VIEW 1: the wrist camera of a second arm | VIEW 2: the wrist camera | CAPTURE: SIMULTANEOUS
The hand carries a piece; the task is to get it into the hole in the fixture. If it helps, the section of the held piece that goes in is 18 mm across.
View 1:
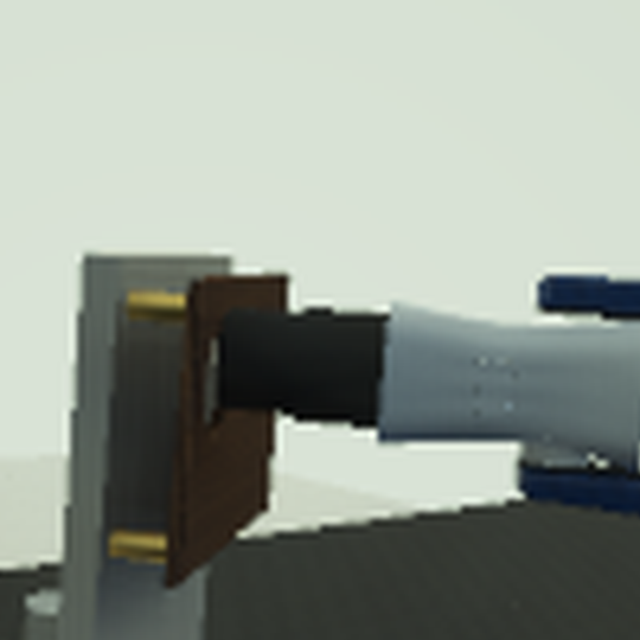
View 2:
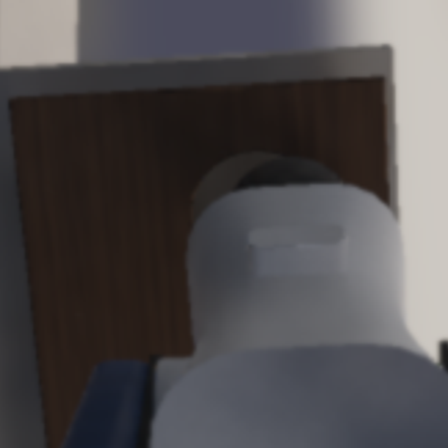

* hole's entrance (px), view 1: (218, 383)
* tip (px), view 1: (224, 357)
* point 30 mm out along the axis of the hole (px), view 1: (387, 401)
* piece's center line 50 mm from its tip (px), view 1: (513, 382)
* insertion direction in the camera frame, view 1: [-0.97, -0.12, 0.23]
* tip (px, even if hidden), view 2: (290, 217)
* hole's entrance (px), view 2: (258, 217)
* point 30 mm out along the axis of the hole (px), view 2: (253, 283)
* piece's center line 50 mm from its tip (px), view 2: (304, 376)
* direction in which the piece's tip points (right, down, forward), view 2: [0.01, -0.27, 0.96]
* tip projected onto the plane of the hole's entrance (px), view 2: (290, 216)
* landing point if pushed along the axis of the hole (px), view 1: (220, 357)
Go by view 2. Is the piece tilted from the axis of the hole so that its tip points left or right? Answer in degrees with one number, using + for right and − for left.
-1
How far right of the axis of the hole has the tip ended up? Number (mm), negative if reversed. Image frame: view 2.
4.5
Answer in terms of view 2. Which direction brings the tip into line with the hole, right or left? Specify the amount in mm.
left, 4.5 mm
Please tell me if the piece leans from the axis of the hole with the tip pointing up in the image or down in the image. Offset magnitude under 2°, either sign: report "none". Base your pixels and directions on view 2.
up
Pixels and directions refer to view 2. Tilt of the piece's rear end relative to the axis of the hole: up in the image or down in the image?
down
